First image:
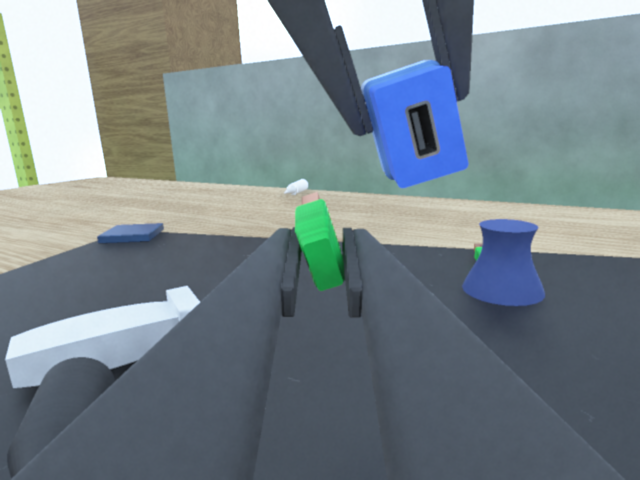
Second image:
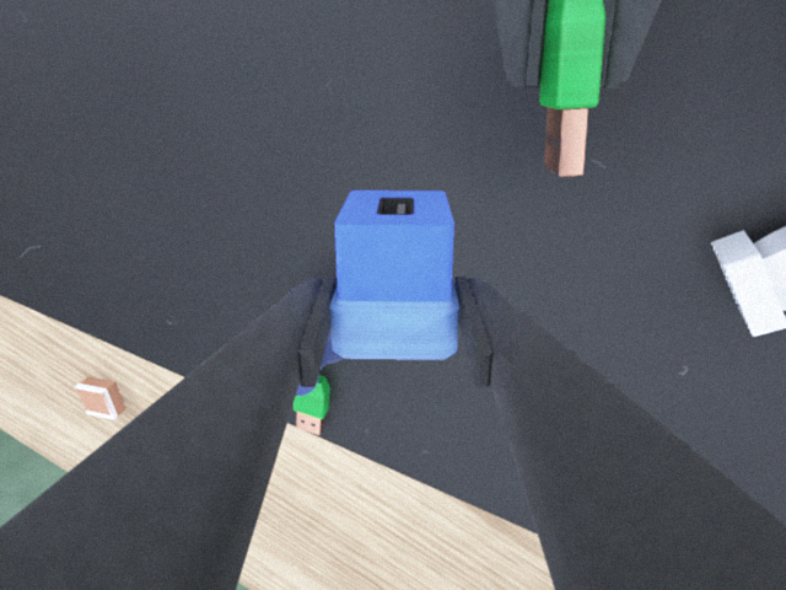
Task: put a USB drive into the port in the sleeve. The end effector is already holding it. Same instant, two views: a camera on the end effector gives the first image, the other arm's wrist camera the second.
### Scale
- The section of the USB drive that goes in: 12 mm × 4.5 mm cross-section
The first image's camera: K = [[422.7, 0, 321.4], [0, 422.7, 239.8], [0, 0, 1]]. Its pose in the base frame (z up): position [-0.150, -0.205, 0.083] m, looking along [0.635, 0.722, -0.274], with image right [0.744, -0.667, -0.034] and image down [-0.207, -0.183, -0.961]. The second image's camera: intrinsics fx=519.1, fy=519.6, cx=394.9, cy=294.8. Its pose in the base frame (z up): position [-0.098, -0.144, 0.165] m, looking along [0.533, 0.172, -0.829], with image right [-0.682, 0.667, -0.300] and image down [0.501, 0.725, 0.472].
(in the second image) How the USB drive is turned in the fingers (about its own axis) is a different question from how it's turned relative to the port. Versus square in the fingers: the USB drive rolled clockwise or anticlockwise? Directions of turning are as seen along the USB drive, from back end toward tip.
anticlockwise
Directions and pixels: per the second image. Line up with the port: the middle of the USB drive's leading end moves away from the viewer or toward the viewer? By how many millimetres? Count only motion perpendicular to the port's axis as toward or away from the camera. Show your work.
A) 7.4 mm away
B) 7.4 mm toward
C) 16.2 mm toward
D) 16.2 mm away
The second image: tip at (562, 170), port at (396, 205)
The first image: tip at (316, 215), port at (422, 130)
Let g be the gap along the axis, d the offset away from the second image's camera, and s the offset to the right in the second image
s ≈ 30.4 mm
In the second image it looks 6.7 mm out along the axis: 0.97 g + 0.22 d - 0.04 s = 6.7
In the first image it looks 32.2 mm across the axis (down is positive): 0.75 d + 0.66 s = 32.2
Solving: g = 4.5 mm, d = 16.2 mm
=> C
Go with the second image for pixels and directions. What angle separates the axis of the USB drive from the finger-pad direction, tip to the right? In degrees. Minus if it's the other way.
3
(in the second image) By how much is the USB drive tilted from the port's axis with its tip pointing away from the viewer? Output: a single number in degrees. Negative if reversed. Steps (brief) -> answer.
If it were straight, the USB drive would be seen about 81° from end-on
It's seen about 80° from end-on
Its back end leans 81 - 80 = 1° toward the viewer, so its tip points away from the viewer
=> 1
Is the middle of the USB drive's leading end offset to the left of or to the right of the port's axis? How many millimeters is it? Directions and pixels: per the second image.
right, 30.4 mm
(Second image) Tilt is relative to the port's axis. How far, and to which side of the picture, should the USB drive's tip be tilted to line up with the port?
3° to the left
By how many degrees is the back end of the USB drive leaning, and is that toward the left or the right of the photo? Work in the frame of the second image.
3°, toward the left.
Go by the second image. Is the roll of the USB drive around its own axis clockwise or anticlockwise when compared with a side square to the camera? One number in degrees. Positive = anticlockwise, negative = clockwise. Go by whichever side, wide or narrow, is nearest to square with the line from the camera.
15
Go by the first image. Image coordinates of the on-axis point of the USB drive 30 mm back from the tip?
(322, 261)
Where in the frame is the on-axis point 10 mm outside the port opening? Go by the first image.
(432, 136)
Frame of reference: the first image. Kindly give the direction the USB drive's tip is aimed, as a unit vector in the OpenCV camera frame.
[-0.05, -0.36, 0.93]
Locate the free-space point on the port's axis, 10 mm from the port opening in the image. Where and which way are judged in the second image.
(396, 148)
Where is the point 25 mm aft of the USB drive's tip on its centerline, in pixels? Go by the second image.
(571, 28)
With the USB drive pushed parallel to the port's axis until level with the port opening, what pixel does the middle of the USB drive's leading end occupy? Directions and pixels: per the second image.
(559, 193)
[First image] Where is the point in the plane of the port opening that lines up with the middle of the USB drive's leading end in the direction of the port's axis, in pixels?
(316, 209)
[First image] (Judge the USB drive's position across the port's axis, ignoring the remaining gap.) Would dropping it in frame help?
No
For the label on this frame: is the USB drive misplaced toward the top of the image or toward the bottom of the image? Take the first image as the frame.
Bottom
